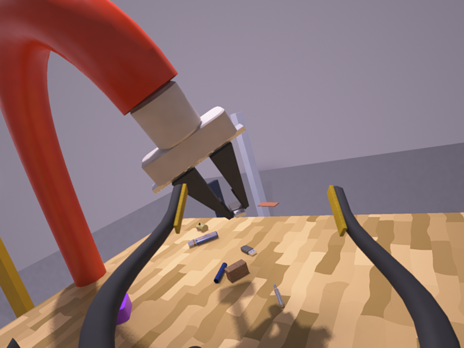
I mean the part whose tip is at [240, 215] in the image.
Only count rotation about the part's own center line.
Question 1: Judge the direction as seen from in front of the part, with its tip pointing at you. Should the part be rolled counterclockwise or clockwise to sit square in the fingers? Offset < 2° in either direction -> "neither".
counterclockwise
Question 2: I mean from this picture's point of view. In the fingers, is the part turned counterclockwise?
no
